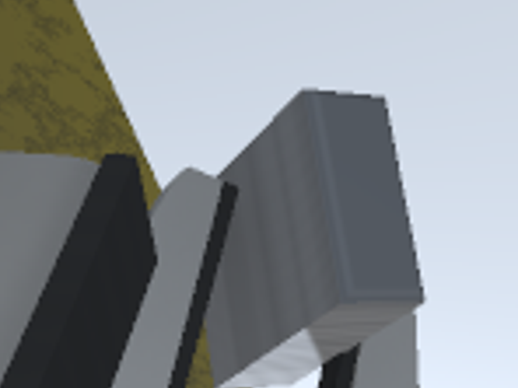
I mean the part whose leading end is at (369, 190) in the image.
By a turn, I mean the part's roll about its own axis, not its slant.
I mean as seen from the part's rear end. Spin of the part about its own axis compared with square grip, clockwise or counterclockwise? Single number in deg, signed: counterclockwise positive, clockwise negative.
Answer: -23
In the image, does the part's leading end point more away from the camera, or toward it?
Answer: toward
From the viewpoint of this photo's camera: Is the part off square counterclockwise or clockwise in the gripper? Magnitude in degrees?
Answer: counterclockwise, 23°
